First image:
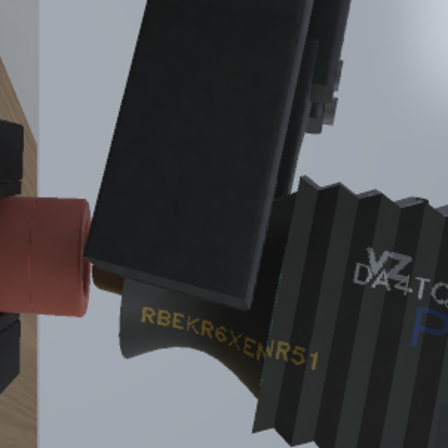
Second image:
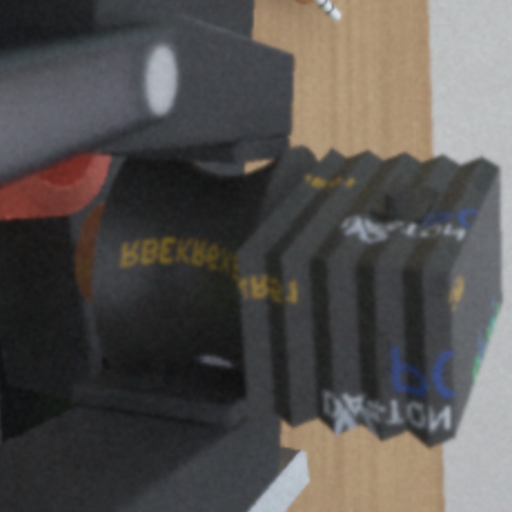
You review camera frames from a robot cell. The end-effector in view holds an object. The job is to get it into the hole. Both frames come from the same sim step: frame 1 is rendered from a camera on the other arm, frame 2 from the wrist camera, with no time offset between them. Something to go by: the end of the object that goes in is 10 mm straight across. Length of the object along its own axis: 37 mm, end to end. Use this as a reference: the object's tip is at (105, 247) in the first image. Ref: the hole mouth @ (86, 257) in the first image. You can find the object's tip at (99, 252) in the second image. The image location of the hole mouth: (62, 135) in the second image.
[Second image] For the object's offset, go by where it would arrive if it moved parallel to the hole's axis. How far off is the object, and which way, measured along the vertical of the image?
11.8 mm toward the bottom
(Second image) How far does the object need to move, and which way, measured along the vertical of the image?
11.8 mm toward the top
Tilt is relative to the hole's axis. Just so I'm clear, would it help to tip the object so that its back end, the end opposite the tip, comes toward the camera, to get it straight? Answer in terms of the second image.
Yes
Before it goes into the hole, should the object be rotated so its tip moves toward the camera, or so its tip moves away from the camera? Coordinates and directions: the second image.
It should be rotated so its tip moves away from the camera.
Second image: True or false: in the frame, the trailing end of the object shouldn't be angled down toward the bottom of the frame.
True
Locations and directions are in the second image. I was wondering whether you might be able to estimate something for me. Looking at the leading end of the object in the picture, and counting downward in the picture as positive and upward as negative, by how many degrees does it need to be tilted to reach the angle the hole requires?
+8°
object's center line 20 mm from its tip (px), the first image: (277, 292)
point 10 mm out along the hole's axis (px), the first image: (161, 261)
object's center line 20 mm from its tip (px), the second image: (290, 271)
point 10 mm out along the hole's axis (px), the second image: (139, 126)
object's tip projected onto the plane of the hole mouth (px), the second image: (73, 253)
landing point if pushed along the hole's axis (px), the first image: (77, 246)
